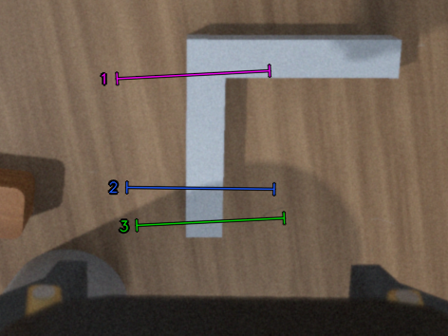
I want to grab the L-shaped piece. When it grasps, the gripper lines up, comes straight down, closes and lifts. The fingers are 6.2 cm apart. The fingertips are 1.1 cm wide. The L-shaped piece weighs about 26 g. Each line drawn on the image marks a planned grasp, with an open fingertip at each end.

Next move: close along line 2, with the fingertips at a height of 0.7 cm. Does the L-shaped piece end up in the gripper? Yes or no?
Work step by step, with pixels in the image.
Open fingertips: (126, 187) and (274, 189)
Way in: clear.
The fingers overlap it by 0.5 cm from their tips.
Width at the pads: 1.4 cm
Once gripped, the pads press on it head-on.
Weight: about 26 g
Center of mass: (250, 101), 4.2 cm horizontally from the middle of where it's gripped
The pads can hold that.
Answer: Yes
